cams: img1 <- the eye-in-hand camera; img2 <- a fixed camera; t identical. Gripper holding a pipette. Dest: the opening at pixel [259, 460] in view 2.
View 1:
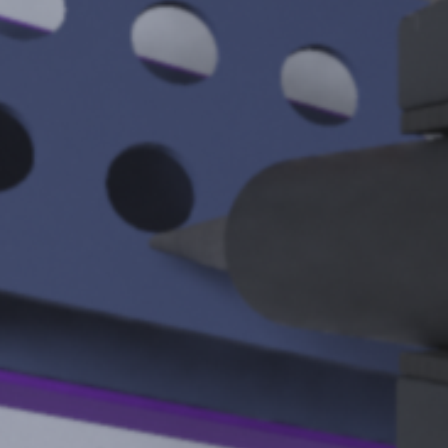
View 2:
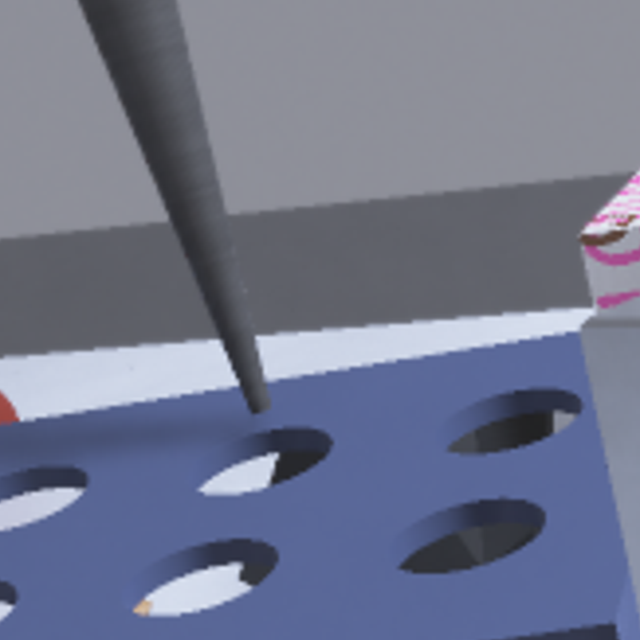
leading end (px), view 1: (155, 242)
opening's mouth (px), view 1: (153, 187)
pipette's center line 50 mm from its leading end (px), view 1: (282, 243)
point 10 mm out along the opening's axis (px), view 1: (169, 166)
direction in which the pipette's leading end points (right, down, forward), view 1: [-0.44, -0.03, 0.90]
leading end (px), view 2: (261, 411)
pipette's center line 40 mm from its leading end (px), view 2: (144, 49)
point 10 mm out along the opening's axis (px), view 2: (233, 373)
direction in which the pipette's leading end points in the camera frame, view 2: [0.28, 0.95, 0.14]
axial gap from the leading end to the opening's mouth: 0.15 cm
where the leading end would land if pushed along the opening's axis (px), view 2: (265, 423)
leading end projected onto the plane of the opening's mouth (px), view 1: (152, 245)

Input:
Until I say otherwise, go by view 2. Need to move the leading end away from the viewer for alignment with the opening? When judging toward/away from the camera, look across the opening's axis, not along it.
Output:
no

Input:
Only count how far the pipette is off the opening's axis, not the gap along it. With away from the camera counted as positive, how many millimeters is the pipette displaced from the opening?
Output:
9.7 mm

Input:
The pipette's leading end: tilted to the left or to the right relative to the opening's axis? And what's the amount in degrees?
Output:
right, 1°

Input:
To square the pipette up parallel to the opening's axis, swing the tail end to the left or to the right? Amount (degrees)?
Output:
right, 1°

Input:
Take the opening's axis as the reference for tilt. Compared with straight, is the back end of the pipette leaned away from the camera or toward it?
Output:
Away from the camera

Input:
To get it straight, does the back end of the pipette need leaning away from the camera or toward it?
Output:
Toward the camera
